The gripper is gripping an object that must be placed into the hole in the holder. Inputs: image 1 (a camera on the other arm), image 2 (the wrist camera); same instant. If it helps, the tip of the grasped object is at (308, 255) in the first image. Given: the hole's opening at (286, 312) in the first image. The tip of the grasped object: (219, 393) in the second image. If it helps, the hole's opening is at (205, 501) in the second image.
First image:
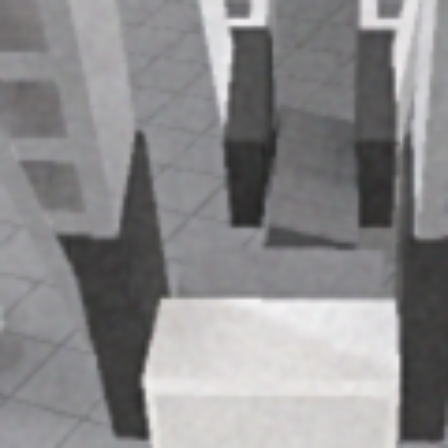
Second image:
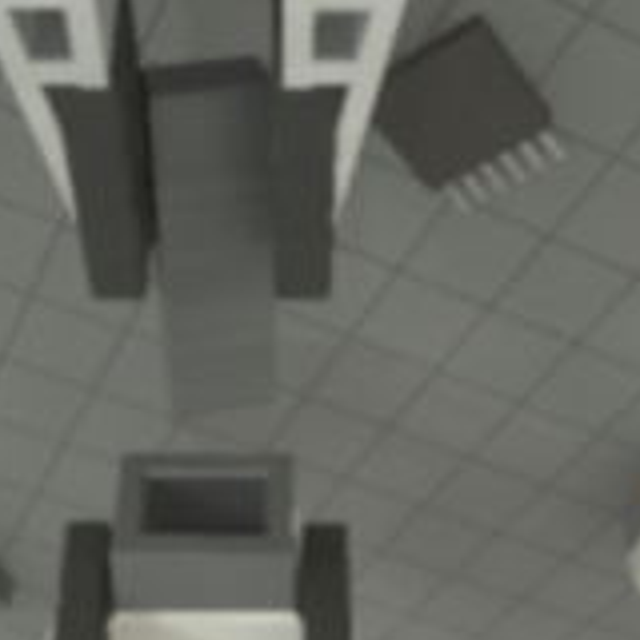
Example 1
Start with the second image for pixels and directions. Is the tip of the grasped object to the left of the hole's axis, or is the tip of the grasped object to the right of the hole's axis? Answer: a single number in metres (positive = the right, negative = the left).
+0.003
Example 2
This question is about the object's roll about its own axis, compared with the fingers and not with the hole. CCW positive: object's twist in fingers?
+14°
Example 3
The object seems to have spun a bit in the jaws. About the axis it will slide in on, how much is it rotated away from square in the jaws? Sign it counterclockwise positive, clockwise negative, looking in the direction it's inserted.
14°
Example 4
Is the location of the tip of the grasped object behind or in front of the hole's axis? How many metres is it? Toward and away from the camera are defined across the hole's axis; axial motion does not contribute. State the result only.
behind, 0.002 m
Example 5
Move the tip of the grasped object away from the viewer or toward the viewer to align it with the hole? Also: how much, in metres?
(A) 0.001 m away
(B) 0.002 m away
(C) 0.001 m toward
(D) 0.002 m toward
D
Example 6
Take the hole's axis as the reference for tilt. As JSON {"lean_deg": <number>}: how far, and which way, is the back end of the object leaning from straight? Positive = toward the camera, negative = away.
{"lean_deg": -2}
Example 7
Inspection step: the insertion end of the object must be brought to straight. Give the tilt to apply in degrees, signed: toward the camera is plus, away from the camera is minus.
-2°
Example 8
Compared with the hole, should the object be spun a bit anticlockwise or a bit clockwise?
clockwise
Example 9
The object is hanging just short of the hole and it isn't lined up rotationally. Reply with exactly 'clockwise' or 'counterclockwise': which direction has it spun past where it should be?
counterclockwise
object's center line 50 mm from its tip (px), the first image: (313, 138)
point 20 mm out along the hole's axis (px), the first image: (291, 247)
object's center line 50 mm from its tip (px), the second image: (206, 91)
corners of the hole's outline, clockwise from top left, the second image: (147, 472), (266, 473), (265, 530), (141, 530)
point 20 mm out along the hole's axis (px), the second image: (200, 412)
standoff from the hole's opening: 0.022 m
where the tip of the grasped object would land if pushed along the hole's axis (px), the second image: (223, 490)
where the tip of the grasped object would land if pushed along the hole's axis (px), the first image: (304, 326)
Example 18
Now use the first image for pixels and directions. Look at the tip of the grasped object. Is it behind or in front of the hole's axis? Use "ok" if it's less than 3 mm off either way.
ok
